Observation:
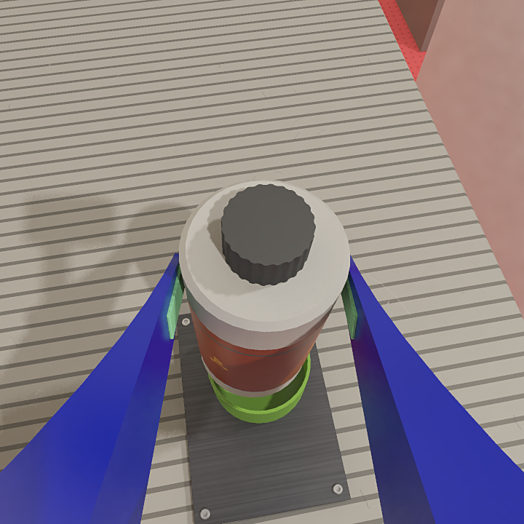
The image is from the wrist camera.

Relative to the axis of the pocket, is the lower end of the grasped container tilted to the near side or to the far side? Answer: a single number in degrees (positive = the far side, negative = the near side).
1
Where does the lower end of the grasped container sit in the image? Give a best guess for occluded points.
(253, 344)
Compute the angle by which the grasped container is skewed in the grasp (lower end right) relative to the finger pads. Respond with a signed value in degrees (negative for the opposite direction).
-3
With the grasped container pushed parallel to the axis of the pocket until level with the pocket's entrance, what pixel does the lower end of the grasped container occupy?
(254, 362)
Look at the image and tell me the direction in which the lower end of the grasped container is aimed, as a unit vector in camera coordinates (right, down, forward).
[-0.05, 0.44, 0.90]
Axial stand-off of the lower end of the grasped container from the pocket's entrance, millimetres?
29.1 mm
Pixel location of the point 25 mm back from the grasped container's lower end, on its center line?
(255, 326)
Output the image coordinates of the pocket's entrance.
(258, 360)
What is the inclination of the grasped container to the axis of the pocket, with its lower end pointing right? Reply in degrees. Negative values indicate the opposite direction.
-3
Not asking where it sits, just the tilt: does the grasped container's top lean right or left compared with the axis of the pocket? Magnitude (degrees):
3 degrees right
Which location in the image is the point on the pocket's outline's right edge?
(307, 358)
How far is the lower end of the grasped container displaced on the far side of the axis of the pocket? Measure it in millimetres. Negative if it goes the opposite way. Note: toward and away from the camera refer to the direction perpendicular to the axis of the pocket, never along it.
-0.9
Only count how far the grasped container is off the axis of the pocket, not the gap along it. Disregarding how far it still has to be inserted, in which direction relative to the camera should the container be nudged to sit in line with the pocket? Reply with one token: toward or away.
away
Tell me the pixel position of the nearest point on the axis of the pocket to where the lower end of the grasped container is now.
(258, 342)
